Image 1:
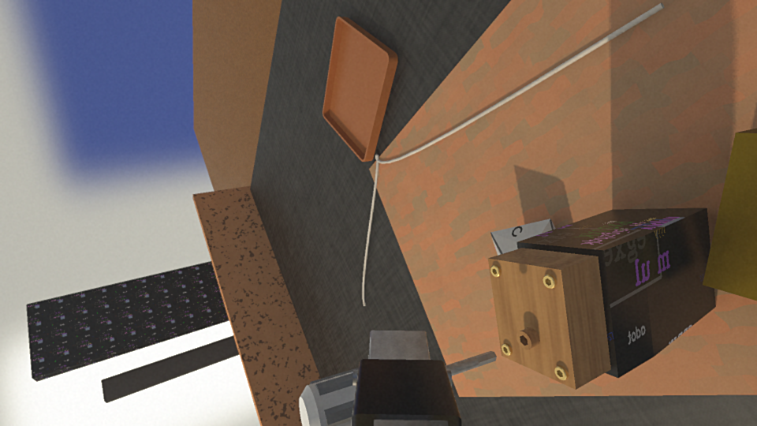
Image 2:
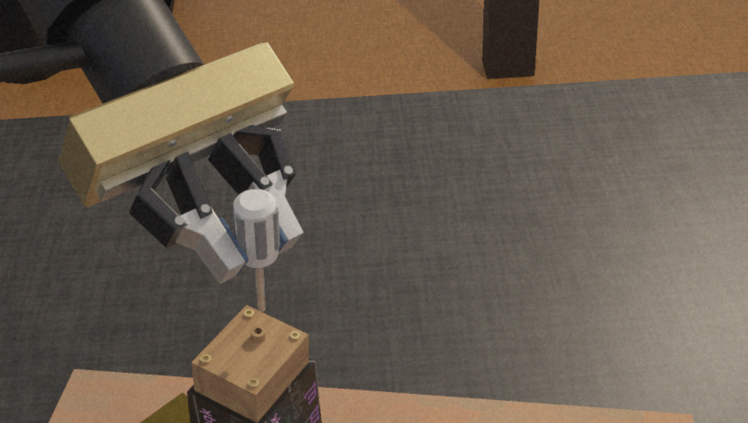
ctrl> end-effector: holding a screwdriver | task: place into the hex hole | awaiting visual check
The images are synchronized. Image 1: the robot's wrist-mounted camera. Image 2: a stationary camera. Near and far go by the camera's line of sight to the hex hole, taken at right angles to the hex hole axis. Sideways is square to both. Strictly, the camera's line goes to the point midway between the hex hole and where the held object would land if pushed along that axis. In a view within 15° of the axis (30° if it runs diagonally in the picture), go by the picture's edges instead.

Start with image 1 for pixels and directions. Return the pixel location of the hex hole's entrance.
(523, 340)
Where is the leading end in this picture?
(493, 355)
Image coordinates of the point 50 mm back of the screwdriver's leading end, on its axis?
(391, 390)
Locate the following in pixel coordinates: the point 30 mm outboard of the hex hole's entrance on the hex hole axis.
(471, 364)
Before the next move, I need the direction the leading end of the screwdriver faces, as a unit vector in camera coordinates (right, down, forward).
[0.90, -0.11, 0.42]
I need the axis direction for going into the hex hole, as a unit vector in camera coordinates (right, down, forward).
[0.88, -0.18, 0.44]
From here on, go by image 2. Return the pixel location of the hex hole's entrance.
(258, 330)
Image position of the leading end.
(261, 309)
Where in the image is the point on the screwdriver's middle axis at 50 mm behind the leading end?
(257, 246)
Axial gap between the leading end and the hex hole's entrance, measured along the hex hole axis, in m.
0.0166 m
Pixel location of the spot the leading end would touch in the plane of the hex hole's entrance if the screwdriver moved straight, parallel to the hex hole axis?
(262, 330)
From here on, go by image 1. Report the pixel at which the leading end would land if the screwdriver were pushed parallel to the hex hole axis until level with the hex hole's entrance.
(521, 343)
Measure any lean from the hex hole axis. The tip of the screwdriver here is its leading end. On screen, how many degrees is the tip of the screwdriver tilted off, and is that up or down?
4°, down
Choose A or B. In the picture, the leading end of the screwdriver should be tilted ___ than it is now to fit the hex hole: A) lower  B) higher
B
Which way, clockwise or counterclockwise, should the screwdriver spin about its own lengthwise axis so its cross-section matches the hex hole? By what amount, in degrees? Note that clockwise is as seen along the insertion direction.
Unclear from this view: probably between 15 deg counterclockwise and 44 deg counterclockwise. I'd look again from closer, or from another side.
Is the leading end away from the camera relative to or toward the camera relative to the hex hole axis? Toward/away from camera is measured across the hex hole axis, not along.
Away
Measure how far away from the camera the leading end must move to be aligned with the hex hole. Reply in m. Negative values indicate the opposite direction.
-0.0024
